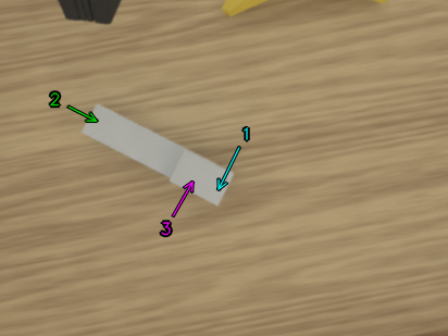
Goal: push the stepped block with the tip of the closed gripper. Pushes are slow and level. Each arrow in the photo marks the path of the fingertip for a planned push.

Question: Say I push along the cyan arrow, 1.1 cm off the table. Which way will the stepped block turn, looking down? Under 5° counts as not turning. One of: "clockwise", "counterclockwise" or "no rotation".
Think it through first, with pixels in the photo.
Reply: The push goes from (239, 147) to (218, 189).
In the photo, it goes mostly down.
The center of mass is at (170, 159).
The push's line passes right of the center of mass.
Pushing down, right of the center of mass, turns it clockwise.
Answer: clockwise
